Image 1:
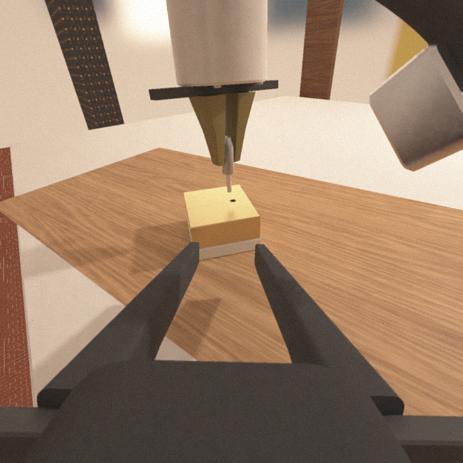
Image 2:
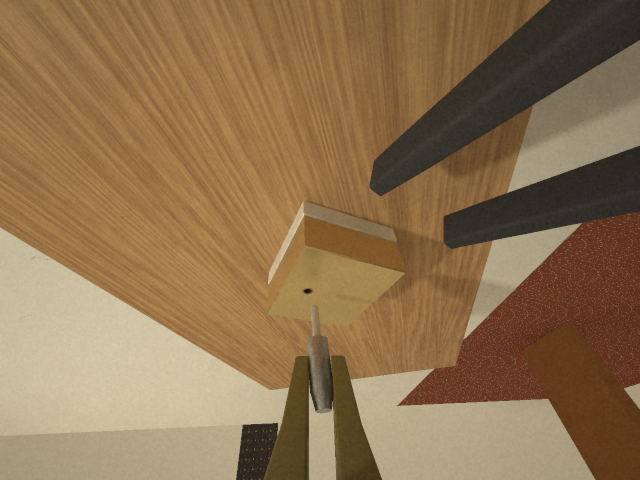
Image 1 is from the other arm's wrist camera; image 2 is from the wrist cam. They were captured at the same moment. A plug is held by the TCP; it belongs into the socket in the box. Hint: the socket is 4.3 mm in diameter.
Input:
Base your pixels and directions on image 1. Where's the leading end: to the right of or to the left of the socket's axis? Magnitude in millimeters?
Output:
2.5 mm left
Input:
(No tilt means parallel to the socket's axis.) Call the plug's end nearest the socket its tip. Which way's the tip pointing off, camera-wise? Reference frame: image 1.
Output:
Away from the camera.
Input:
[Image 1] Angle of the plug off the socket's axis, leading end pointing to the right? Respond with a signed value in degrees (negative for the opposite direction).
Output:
0.0
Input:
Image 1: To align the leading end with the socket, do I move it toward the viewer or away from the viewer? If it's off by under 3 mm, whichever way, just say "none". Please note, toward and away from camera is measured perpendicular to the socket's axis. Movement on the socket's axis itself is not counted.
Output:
none
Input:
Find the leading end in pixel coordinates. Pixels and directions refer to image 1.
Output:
(229, 191)
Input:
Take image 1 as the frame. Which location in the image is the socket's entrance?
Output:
(232, 200)
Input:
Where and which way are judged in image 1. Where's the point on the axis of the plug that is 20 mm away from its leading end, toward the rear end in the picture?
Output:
(228, 169)
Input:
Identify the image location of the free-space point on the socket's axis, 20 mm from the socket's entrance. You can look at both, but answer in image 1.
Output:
(231, 179)
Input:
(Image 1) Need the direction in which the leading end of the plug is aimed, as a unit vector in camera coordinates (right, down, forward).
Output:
[0.05, 0.79, 0.61]
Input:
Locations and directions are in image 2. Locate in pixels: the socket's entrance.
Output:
(307, 291)
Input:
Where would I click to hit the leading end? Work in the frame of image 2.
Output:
(314, 306)
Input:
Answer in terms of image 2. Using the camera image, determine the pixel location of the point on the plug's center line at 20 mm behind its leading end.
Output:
(317, 344)
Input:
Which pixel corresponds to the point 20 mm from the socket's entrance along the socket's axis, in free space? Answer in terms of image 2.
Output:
(308, 326)
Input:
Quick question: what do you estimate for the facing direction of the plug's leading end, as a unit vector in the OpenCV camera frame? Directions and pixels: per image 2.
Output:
[-0.07, -0.69, 0.72]
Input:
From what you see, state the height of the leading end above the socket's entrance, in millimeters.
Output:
9.3
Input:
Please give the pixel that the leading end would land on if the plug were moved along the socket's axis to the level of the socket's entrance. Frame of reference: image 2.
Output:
(313, 291)
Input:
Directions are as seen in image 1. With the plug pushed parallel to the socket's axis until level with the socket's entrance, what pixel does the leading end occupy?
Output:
(230, 201)
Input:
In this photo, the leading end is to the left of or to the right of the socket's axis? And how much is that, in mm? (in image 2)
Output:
3.0 mm right
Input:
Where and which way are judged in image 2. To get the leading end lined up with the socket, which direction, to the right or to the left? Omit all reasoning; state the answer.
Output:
left
